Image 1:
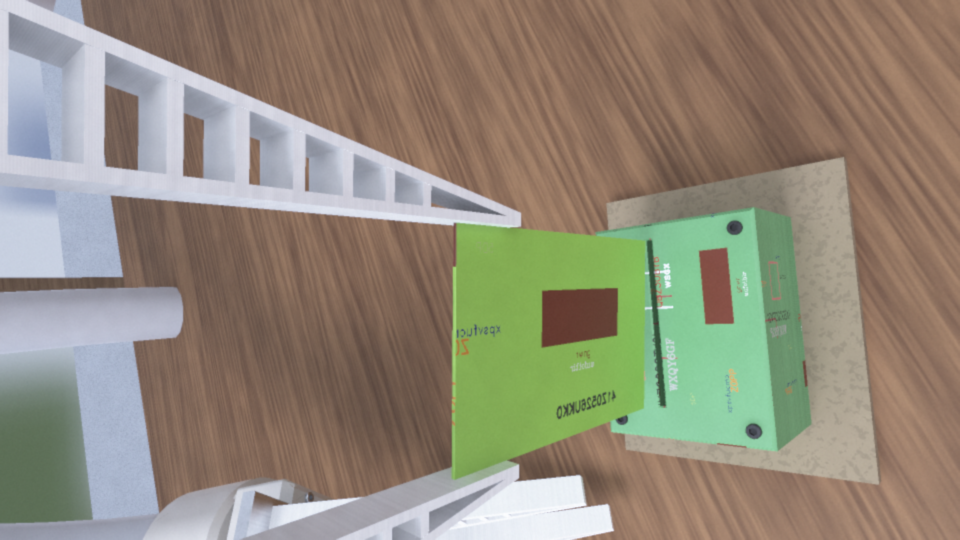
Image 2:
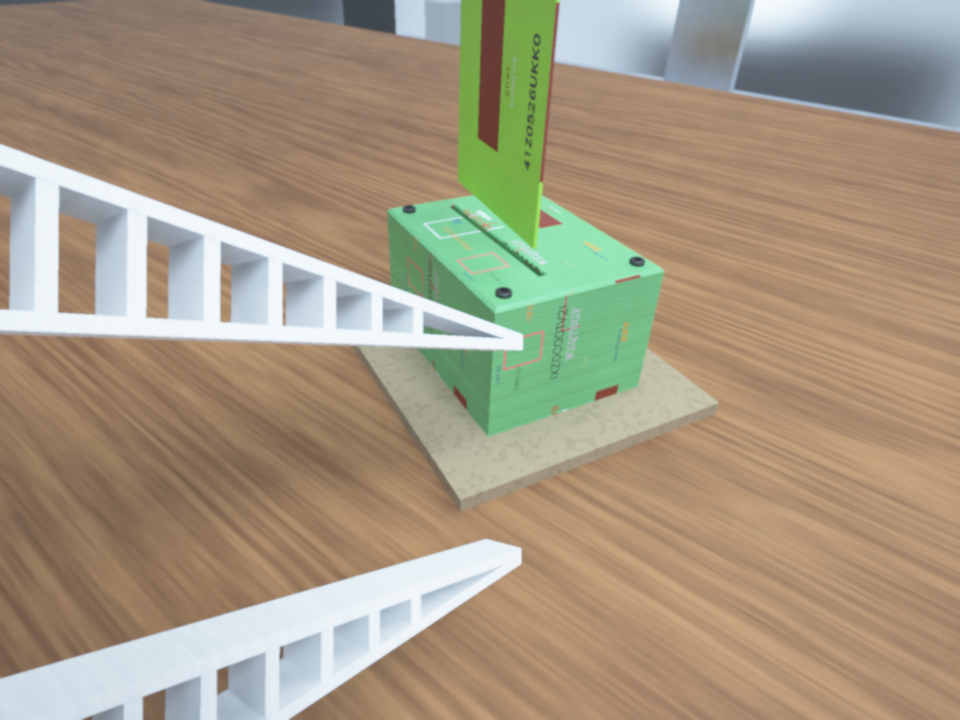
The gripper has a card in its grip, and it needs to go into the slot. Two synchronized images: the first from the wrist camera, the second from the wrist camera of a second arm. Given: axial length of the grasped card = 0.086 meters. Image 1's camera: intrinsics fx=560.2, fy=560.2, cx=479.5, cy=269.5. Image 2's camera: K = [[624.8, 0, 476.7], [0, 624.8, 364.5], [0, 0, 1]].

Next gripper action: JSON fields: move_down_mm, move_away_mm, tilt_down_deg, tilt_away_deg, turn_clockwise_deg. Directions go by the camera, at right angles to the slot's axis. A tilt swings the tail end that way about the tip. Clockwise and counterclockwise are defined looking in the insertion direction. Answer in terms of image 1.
{"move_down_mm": -0.1, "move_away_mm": -0.3, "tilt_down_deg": 0, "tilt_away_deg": 0, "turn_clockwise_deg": -5}
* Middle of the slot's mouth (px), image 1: (655, 322)
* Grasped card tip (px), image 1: (643, 324)
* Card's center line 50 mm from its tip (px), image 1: (553, 337)
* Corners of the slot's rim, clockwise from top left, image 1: (645, 241), (651, 240), (665, 405), (659, 404)
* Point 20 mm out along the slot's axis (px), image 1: (625, 326)
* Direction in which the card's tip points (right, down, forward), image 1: [0.68, 0.01, 0.73]
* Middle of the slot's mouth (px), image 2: (492, 236)
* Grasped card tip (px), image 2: (492, 211)
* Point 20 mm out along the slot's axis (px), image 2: (495, 169)
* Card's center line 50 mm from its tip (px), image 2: (502, 16)
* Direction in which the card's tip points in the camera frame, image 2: [-0.03, 0.81, 0.58]
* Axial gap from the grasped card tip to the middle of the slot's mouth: 7.7 mm
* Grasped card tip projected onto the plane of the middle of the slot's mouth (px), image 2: (491, 236)
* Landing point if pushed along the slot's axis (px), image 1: (654, 322)

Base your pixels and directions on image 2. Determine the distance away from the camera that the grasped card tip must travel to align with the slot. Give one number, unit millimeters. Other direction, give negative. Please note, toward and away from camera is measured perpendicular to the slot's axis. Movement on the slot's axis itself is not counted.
+0.3

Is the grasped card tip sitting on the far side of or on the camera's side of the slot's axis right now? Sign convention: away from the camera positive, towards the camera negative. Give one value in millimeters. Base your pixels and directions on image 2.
-0.3
